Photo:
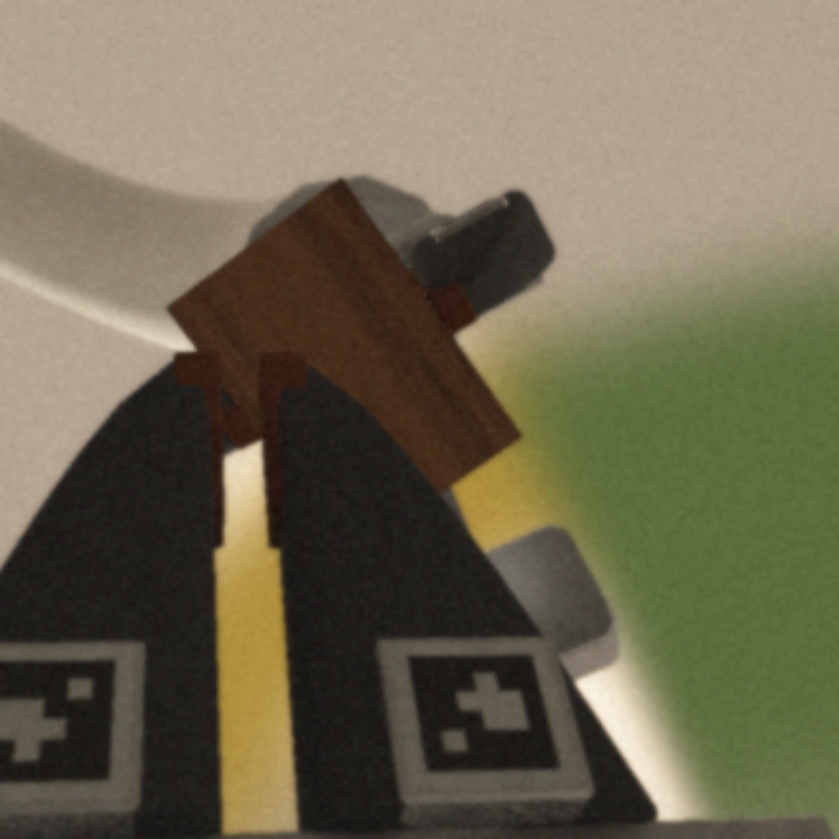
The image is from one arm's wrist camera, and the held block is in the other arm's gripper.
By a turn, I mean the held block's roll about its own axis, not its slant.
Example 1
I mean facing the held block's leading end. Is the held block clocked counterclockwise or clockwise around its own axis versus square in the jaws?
counterclockwise
